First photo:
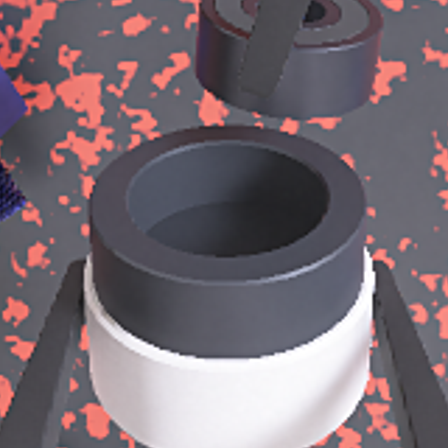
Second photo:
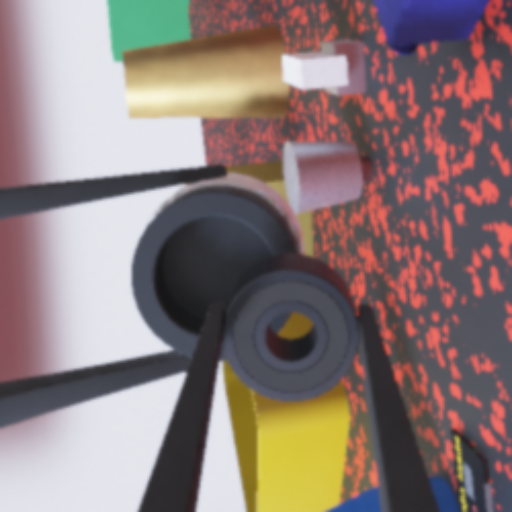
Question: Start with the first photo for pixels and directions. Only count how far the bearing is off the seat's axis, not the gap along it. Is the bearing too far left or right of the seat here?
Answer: right

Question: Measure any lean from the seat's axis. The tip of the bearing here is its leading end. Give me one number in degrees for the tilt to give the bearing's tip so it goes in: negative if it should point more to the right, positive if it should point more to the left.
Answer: -5°

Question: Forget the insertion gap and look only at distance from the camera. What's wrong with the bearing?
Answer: Too far from the camera.
